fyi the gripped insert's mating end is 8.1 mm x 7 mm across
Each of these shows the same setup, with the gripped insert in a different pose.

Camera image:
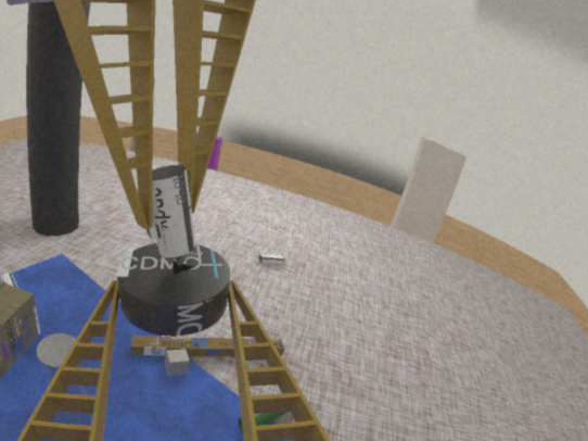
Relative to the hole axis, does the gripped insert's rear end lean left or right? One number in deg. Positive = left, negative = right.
+8
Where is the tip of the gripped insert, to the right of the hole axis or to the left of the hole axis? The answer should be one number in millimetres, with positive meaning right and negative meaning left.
-0.1
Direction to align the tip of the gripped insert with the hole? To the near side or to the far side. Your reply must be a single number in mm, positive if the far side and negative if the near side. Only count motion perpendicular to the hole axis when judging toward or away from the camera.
-2.4
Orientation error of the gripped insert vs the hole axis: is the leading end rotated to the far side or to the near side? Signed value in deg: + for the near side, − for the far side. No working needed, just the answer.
-7
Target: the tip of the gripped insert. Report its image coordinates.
[180, 263]
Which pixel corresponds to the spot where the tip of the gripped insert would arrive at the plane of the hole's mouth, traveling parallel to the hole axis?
[180, 264]

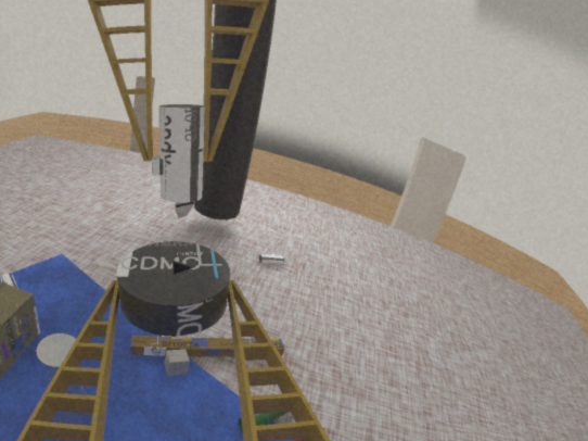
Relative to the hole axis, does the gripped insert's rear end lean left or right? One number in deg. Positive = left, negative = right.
0
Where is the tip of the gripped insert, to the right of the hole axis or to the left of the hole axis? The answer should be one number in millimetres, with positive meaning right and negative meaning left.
0.0
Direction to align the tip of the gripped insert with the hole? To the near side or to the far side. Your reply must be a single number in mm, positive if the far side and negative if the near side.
0.0
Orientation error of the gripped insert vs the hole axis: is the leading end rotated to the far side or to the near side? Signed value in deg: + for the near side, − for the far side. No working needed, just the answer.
0
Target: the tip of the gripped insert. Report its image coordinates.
[180, 216]
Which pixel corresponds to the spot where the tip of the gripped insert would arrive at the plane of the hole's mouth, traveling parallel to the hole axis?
[180, 267]

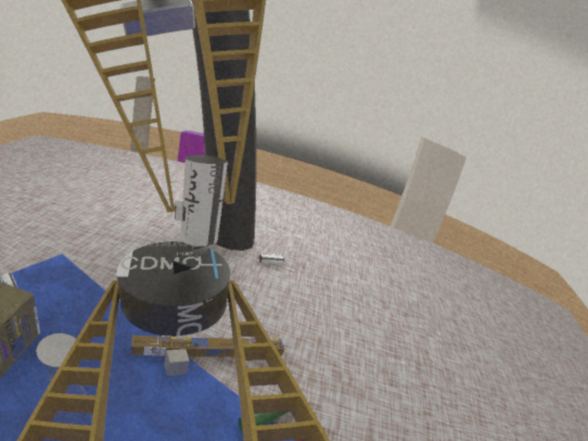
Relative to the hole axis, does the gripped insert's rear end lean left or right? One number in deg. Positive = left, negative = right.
-3
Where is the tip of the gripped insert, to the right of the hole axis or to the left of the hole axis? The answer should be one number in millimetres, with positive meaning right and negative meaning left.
+7.0
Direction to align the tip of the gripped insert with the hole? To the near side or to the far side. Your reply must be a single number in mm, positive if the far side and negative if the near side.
-4.7
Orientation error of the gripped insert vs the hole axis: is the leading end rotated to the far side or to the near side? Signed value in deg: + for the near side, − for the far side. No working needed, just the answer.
0
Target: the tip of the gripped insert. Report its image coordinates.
[196, 255]
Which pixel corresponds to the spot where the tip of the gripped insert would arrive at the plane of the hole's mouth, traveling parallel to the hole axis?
[196, 261]

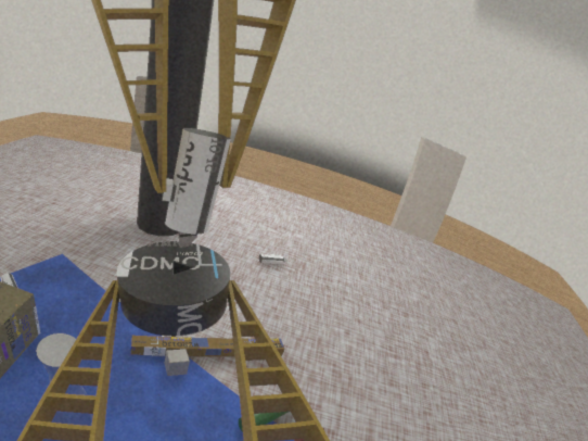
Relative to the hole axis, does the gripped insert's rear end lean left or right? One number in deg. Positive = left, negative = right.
-10
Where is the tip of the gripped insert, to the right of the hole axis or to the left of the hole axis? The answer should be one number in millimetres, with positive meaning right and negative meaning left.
+0.7
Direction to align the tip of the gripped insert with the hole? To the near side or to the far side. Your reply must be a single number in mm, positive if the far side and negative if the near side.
+10.5
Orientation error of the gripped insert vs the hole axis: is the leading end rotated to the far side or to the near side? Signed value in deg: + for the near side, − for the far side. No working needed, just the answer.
+1
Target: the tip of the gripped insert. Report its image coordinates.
[182, 245]
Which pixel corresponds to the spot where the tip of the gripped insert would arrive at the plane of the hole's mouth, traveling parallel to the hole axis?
[181, 281]

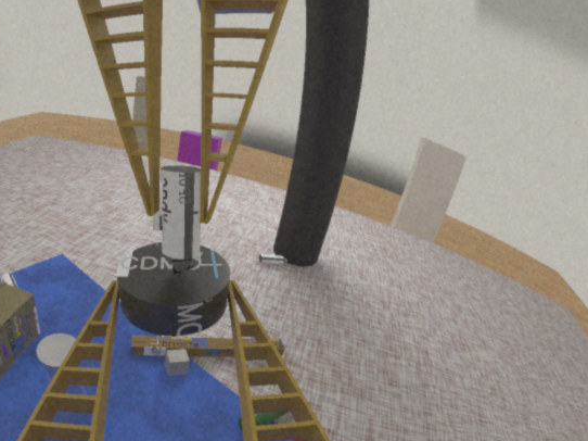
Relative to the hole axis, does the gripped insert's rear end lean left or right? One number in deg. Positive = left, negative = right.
0
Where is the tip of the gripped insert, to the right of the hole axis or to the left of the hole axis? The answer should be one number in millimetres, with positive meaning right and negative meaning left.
0.0
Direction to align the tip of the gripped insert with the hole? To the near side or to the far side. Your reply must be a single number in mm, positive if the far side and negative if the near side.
+2.7
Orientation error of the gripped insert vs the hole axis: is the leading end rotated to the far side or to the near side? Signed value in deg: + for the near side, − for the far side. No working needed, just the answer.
+4
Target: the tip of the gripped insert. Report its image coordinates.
[180, 270]
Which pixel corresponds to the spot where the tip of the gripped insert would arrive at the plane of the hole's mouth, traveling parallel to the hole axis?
[180, 270]

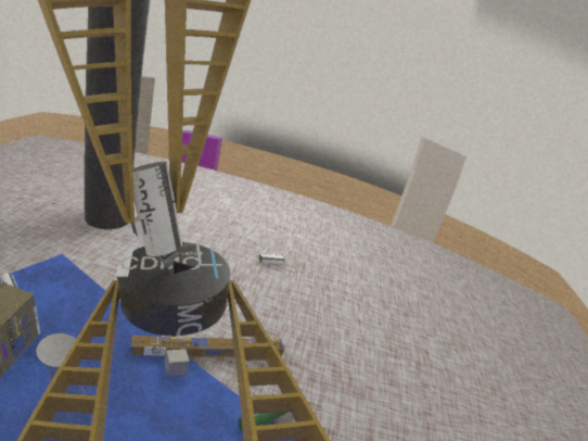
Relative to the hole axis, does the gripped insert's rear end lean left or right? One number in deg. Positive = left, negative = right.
+10
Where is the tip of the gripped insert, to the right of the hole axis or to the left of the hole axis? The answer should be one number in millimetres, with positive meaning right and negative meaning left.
-5.1
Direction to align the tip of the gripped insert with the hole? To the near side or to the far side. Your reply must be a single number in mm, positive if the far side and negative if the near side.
+0.9
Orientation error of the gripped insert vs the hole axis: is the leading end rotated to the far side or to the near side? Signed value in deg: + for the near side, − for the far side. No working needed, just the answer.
+6
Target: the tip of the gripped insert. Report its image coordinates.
[168, 266]
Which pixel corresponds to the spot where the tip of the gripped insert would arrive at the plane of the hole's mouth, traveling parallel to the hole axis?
[168, 268]

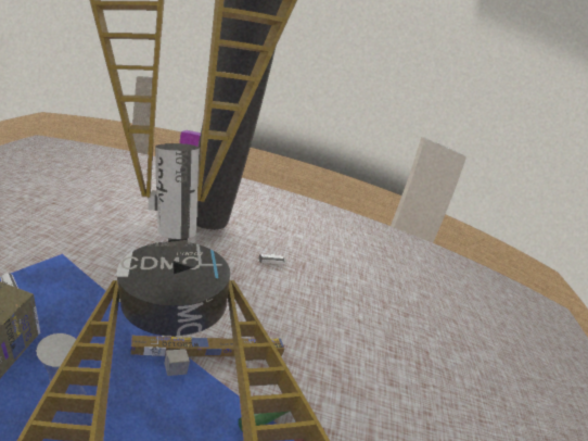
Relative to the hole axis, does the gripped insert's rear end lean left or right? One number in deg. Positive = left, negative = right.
0
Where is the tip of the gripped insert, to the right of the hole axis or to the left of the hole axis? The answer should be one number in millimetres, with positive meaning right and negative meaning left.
-1.7
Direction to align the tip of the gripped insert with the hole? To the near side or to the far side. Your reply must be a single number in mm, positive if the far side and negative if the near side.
+0.2
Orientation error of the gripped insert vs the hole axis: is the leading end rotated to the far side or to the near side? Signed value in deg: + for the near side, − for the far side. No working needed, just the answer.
0
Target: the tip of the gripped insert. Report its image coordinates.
[176, 249]
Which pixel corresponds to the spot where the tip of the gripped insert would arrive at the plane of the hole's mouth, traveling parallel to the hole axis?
[176, 267]

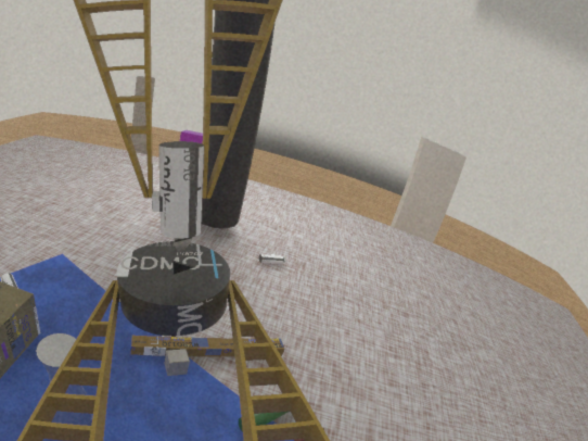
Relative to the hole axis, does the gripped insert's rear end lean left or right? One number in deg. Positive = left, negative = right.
0
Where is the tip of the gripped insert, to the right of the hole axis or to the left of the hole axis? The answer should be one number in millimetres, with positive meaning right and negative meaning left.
-0.1
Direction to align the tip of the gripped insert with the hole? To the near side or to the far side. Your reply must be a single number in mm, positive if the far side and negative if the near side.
+2.2
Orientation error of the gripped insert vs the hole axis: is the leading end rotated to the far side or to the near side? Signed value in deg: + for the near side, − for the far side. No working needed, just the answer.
0
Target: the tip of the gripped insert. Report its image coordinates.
[180, 249]
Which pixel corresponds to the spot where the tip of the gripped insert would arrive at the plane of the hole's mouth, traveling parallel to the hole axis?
[180, 270]
